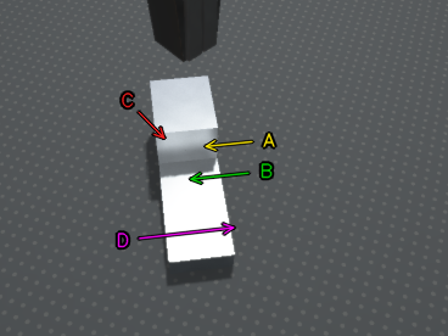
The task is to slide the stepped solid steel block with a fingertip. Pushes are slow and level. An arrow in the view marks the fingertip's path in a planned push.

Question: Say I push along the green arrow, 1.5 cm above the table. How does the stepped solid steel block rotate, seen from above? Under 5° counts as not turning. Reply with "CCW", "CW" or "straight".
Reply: CW
